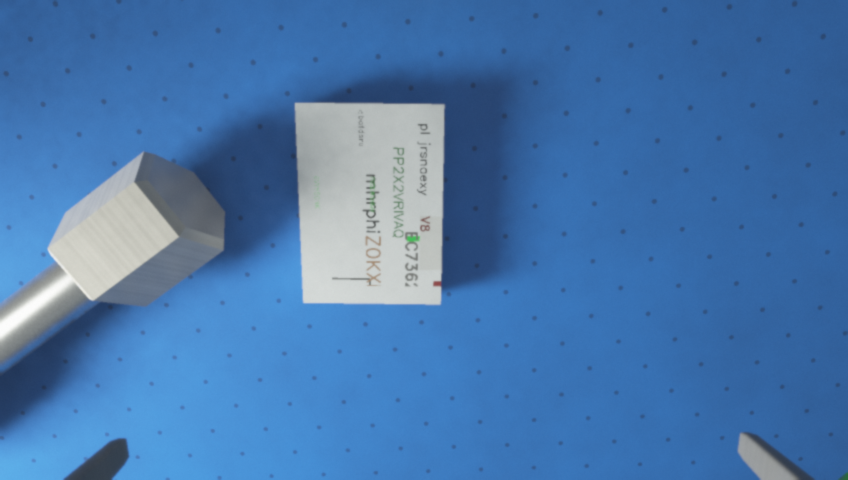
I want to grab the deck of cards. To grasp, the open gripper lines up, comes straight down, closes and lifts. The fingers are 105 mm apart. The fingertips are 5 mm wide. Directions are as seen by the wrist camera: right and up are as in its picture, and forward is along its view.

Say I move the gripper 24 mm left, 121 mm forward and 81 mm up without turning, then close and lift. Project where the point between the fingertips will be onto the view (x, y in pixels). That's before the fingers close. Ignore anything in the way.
(369, 128)

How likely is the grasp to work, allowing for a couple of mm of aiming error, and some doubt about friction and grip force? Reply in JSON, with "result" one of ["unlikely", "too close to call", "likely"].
{"result": "likely"}

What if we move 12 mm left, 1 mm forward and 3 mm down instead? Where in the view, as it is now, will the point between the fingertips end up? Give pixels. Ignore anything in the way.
(363, 461)
